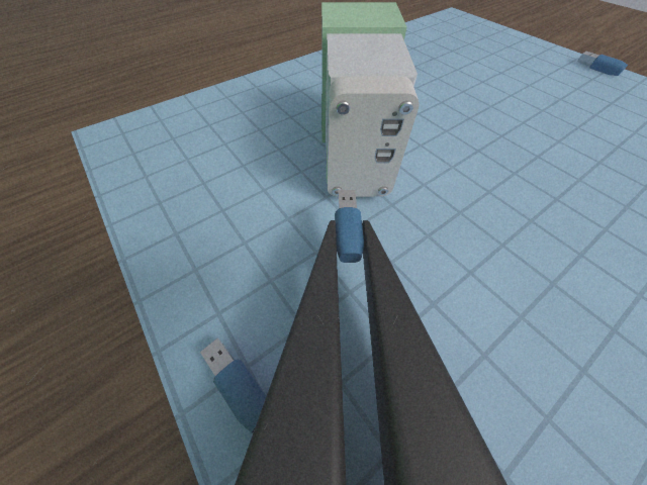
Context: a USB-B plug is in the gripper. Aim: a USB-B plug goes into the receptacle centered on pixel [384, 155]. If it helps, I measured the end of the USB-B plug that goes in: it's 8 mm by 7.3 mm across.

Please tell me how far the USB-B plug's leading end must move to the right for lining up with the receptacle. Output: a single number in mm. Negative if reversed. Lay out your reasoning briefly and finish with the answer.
Tip at [346, 195], receptacle at [384, 155]
Gap along the axis ≈ 16.8 mm
Pushed straight in, it lands at [344, 170]
Its miss has a component of 41.6 px to the left
Scale that way ≈ 2.03 px/mm
Offset = 41.6 / 2.03 = 20.5 mm
=> 20.5
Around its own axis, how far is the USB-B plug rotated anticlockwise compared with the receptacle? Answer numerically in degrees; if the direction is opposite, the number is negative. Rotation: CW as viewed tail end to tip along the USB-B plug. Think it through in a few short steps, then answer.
Across its tip, its midline runs from [337, 195] to [354, 195]
Matched to the receptacle, that would run from [337, 195] to [354, 195]
So it's rolled about 0°
=> 0
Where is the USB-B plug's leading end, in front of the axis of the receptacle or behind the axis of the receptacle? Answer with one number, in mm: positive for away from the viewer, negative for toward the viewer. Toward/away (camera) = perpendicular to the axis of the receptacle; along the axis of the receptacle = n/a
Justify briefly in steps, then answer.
Tip at [346, 195], receptacle at [384, 155]
Gap along the axis ≈ 16.8 mm
Pushed straight in, it lands at [344, 170]
Its miss has a component of 7.8 px away from the viewer
Scale that way ≈ 1.53 px/mm
Offset = 7.8 / 1.53 = 5.1 mm
=> 5.1
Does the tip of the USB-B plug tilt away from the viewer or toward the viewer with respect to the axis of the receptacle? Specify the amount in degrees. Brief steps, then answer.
If it were straight, the USB-B plug would be seen about 47° from end-on
It's seen about 47° from end-on
Its tail end leans 47 - 47 = 0°
=> 0°
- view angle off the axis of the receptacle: 41°
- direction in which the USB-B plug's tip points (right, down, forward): [0.00, -0.83, 0.56]
